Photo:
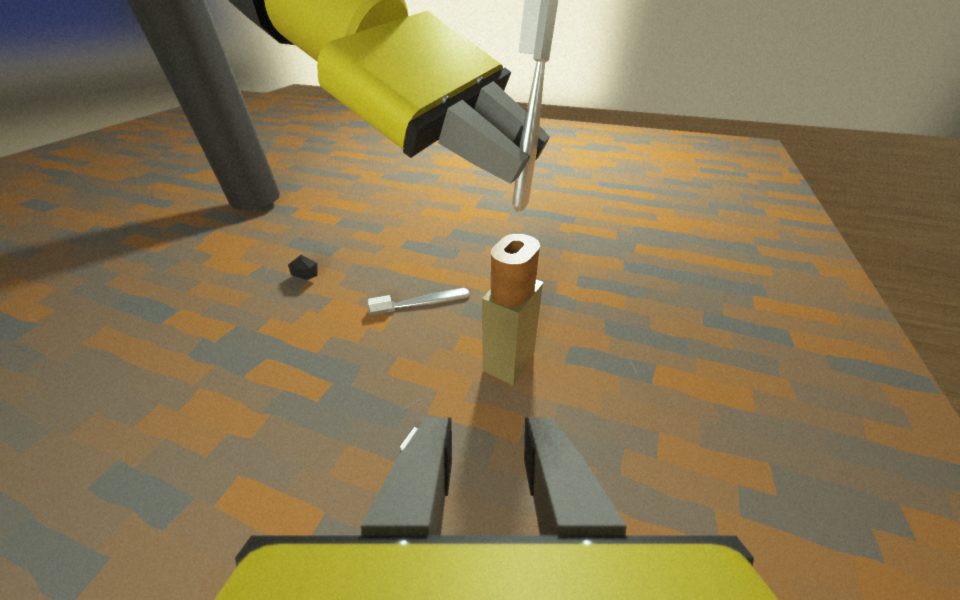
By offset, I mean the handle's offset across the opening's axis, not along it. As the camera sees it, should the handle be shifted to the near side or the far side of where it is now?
the far side

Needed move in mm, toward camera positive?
-2.6 mm

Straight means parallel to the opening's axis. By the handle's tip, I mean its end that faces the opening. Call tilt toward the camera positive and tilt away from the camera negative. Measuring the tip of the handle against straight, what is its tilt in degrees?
+9°

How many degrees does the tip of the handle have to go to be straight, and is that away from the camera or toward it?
9°, away from the camera

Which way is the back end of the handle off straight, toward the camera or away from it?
Away from the camera, by 9°.

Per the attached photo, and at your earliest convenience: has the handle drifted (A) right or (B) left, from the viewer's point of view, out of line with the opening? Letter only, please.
A

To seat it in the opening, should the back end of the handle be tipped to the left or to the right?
left

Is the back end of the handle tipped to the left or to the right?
right
